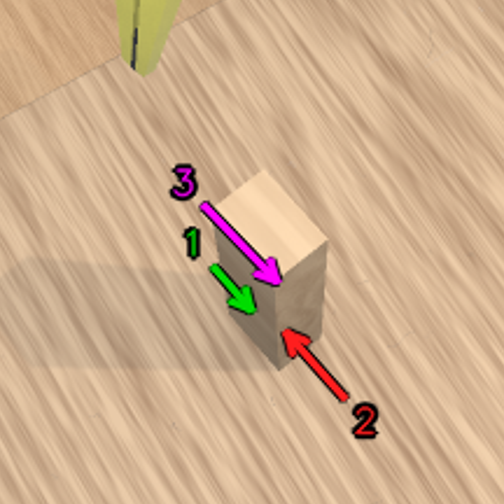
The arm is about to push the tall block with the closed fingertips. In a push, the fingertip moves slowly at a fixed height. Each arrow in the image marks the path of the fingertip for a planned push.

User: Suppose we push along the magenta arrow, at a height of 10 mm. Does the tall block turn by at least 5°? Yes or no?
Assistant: Yes
